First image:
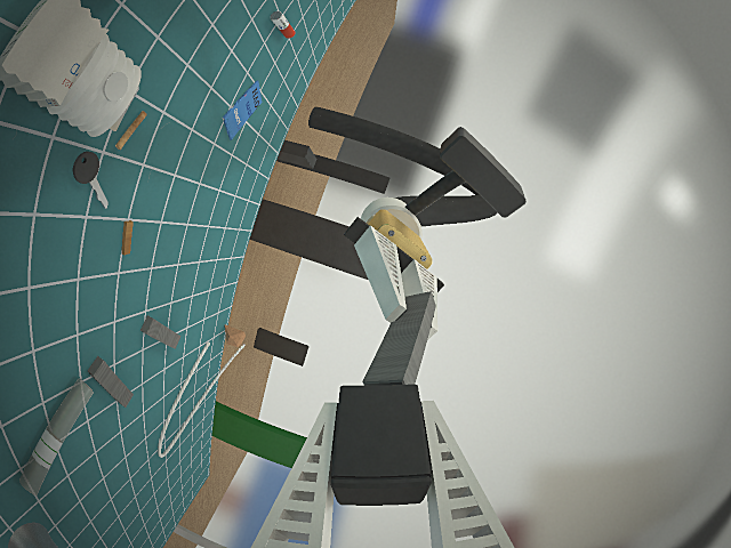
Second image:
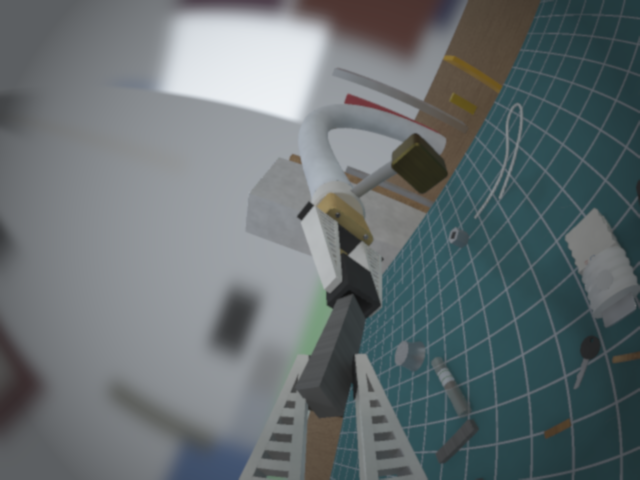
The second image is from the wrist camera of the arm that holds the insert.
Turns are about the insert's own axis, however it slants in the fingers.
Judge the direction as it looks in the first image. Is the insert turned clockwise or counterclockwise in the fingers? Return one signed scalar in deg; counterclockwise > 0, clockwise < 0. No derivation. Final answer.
-27

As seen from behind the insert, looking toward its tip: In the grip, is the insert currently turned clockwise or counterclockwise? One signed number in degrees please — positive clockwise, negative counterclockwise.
-27
